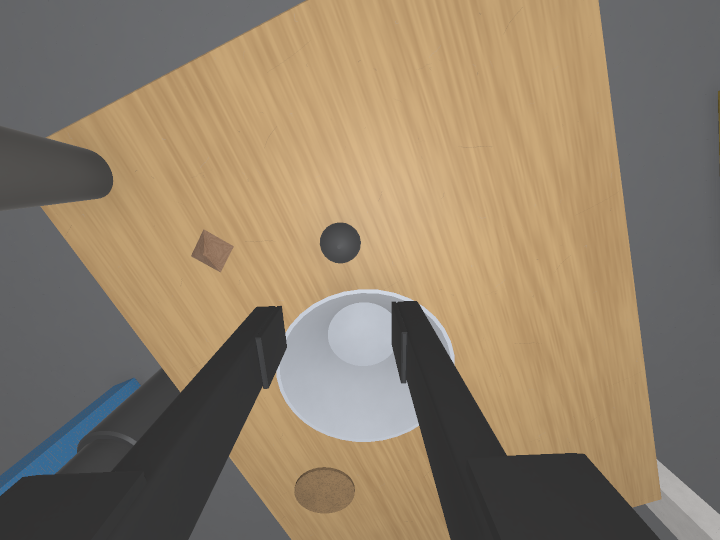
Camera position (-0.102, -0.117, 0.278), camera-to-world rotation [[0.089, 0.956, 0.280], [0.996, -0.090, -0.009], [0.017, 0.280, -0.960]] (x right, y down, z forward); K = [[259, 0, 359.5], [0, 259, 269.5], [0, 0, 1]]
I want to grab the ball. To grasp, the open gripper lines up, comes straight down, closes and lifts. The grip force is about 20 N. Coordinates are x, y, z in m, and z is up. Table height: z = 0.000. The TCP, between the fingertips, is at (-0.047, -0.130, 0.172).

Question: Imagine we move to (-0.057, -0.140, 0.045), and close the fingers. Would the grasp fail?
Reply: Yes

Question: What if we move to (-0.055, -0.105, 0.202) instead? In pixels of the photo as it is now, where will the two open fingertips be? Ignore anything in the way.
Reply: (333, 343) and (479, 337)

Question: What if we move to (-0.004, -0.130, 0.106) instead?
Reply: (317, 334) and (382, 332)

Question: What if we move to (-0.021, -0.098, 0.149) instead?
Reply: (359, 342) and (444, 338)

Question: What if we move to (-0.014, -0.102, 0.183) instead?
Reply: (353, 399) and (461, 395)

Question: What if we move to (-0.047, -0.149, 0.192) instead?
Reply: (220, 356) and (347, 351)

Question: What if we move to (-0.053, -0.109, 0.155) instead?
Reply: (332, 295) and (427, 292)

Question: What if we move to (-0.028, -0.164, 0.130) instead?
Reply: (253, 324) and (330, 321)

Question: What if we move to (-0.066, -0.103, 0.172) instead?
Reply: (340, 280) and (452, 276)
